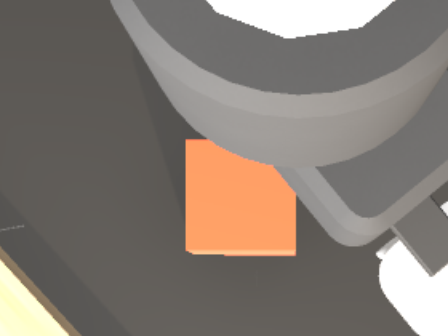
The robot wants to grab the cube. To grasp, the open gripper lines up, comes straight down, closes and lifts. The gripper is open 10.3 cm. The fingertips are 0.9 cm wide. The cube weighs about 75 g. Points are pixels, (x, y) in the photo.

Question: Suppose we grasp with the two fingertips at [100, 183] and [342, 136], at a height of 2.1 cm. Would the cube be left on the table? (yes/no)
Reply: no
